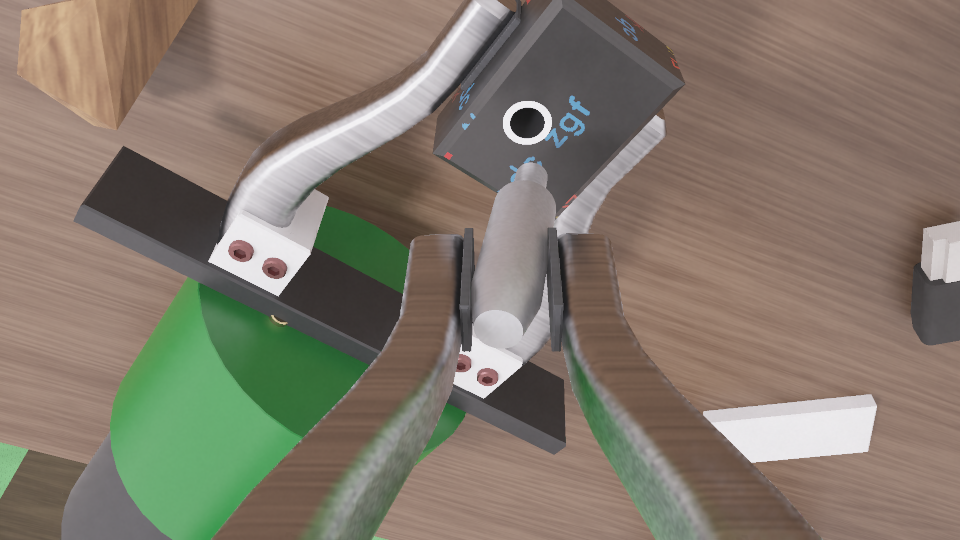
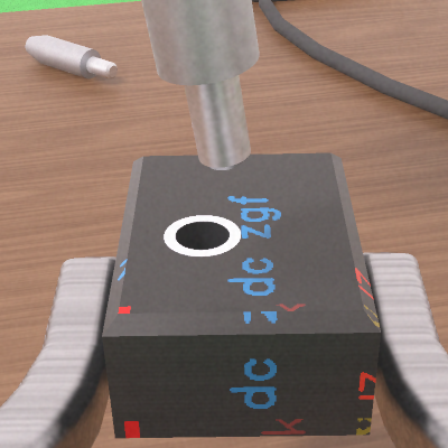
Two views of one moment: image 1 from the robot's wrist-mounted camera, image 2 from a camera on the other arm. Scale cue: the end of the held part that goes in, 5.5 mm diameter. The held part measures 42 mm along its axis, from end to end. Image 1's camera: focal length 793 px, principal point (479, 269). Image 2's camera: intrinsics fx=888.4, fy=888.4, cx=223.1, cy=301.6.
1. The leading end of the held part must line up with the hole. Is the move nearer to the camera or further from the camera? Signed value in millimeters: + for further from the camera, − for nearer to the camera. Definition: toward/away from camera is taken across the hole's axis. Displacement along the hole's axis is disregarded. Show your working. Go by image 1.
Image 1: tip at (532, 174), hole at (527, 123)
Image 2: tip at (226, 160), hole at (202, 235)
Let g be the gap along the axis, d the offset away from image 1's camera, and s the offset to the right in image 1
s ≈ 0.4 mm
In image 1 it looks 8.7 mm out along the axis: 0.48 g + 0.88 d = 8.7
In image 2 it looks 7.7 mm out along the axis: 0.85 g - 0.42 d + 0.33 s = 7.7
Solving: g = 10.9 mm, d = 4.0 mm
So: -4.0

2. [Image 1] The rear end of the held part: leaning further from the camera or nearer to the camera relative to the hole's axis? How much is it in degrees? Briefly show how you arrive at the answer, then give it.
Tip at (532, 174)
30 mm back along its center line: (509, 277)
If it were straight, that would be at (538, 287)
The difference has a component of 10.4 px nearer to the camera
At about 5.39 px/mm, that's 10.4 / 5.39 = 1.9 mm
Its rear end leans asin(1.9 / 30) = 4° that way, so its tip points further from the camera
So: nearer, 4 degrees

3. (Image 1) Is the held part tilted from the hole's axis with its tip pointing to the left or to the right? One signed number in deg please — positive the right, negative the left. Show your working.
Tip at (532, 174)
30 mm back along its center line: (509, 277)
If it were straight, that would be at (538, 287)
The difference has a component of 27.7 px to the left
At about 7.04 px/mm, that's 27.7 / 7.04 = 3.9 mm
Its rear end leans asin(3.9 / 30) = 7° that way, so its tip points to the right
So: 7
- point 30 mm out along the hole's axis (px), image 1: (532, 220)
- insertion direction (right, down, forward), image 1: [0.02, -0.63, 0.78]
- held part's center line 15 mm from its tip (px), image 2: (200, 22)
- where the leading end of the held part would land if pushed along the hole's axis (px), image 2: (227, 248)
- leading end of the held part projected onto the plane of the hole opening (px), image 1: (530, 142)

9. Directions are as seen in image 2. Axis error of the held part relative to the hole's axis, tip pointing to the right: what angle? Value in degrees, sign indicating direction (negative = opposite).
8
